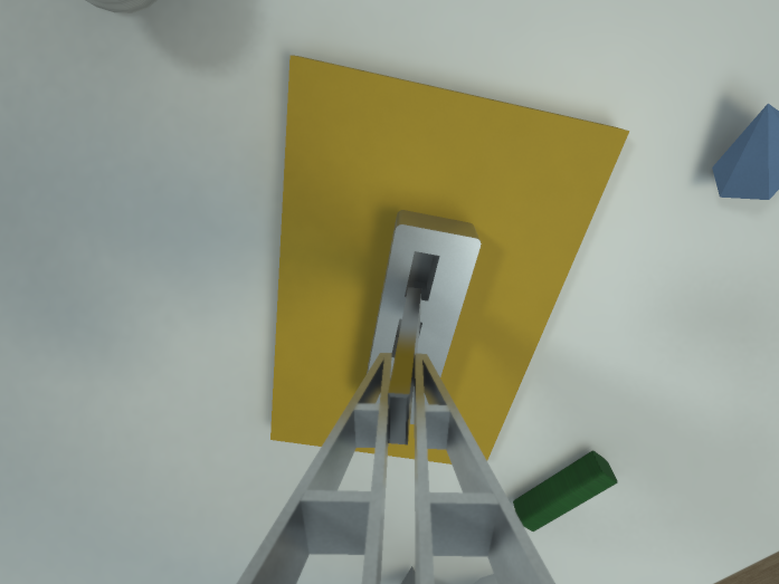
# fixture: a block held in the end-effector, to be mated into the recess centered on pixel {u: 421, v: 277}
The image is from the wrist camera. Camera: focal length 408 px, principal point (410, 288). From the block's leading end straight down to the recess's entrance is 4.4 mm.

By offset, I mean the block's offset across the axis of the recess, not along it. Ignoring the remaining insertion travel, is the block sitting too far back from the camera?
Yes.
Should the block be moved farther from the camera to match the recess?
No
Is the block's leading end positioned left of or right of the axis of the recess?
Left
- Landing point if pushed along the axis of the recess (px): (414, 300)
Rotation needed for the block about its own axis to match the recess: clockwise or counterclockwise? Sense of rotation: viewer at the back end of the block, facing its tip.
Clockwise
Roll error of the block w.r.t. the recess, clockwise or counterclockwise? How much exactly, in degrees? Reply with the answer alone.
Counterclockwise, 10 degrees
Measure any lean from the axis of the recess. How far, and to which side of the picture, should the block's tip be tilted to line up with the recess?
4° to the left
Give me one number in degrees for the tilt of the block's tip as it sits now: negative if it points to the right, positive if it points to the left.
-4°
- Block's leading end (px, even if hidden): (414, 305)
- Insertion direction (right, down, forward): [0.00, -0.48, 0.88]
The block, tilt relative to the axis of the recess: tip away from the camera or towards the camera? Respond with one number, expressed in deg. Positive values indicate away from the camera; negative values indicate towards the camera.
6
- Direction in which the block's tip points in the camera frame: [0.07, -0.39, 0.92]
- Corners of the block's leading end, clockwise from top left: (409, 288), (420, 289), (418, 322), (408, 321)
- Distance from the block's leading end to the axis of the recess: 11 mm
